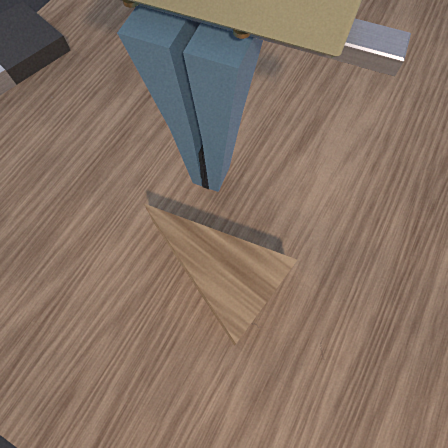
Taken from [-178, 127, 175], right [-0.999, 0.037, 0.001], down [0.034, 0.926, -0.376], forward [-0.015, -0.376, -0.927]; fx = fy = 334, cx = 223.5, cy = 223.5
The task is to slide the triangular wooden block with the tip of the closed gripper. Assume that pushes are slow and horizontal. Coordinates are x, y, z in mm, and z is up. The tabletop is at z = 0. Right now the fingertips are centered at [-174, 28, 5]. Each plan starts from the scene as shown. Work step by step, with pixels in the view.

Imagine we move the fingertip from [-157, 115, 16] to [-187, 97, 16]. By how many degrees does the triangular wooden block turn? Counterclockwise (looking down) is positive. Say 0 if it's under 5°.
Center of mass: [223, 271]
Path: [178, 334] to [241, 290]
Looking along the push, its line passes 13 mm right of the center of mass.
Pushing on the right turns it counterclockwise.
Answer: 38

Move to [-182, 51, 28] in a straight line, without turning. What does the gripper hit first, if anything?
Path of the gripper's tip: [211, 176] to [226, 194]
Height above the table: 5 mm to 28 mm
Nothing is in the way.
Answer: Nothing
